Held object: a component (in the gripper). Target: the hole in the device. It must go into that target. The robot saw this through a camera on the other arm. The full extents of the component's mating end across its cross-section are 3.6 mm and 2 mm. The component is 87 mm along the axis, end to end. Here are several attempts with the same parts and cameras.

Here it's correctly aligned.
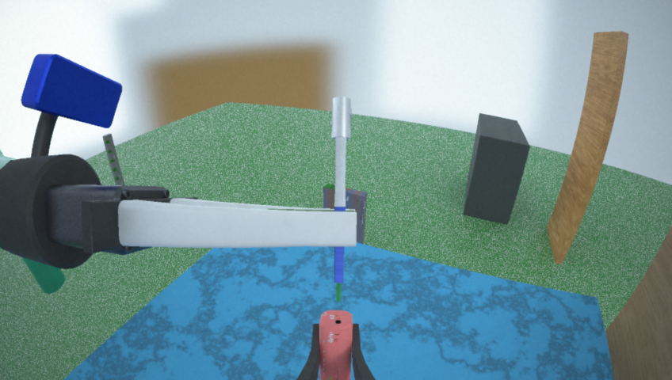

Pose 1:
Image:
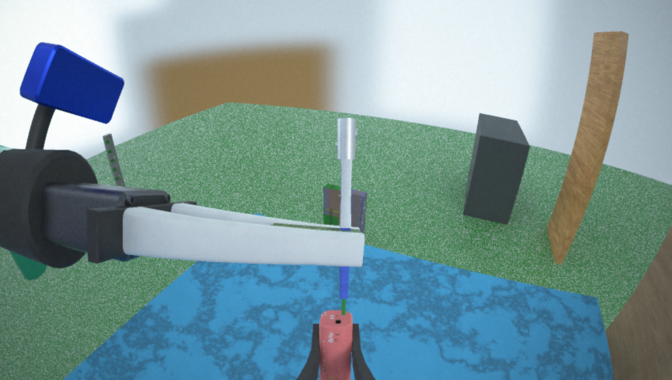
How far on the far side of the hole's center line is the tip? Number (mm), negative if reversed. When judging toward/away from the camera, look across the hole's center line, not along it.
5

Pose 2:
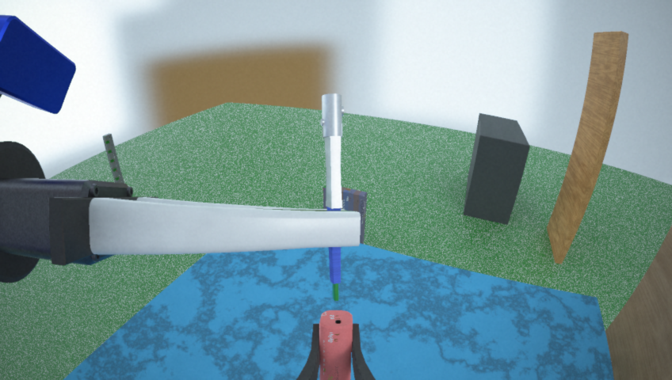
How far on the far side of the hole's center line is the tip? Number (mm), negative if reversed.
1

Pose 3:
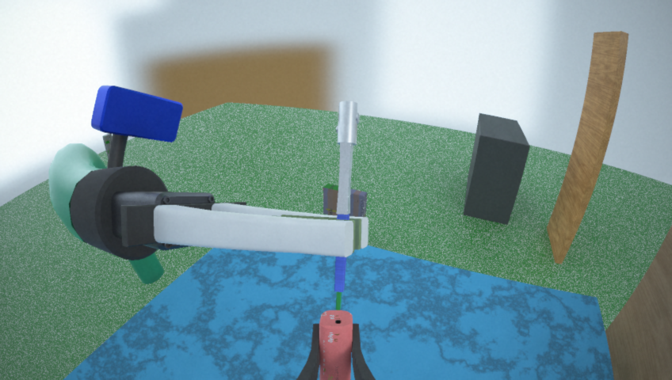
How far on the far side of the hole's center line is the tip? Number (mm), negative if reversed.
-4

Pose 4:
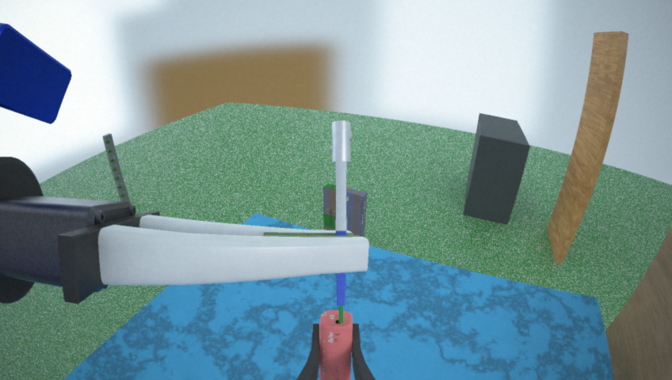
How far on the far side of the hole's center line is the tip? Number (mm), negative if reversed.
-1

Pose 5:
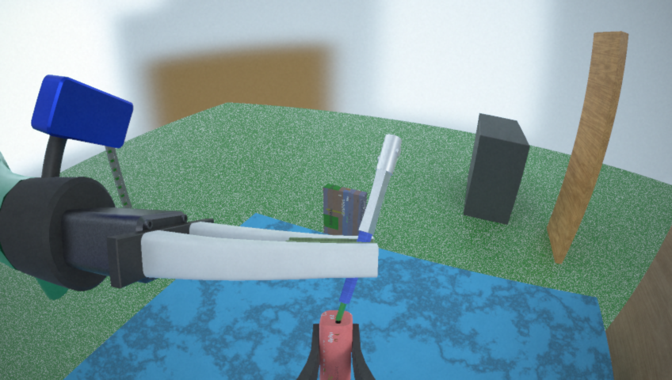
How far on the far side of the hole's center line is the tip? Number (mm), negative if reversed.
0

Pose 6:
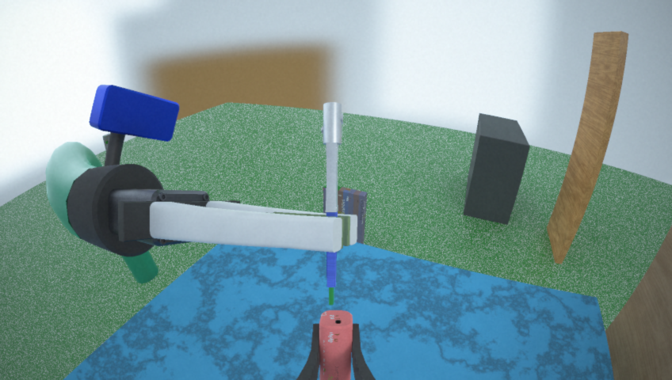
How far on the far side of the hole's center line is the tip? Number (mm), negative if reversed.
1

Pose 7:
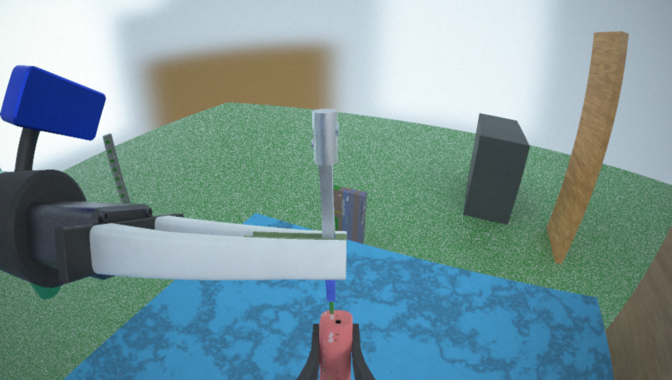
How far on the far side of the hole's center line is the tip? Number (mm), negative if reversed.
2
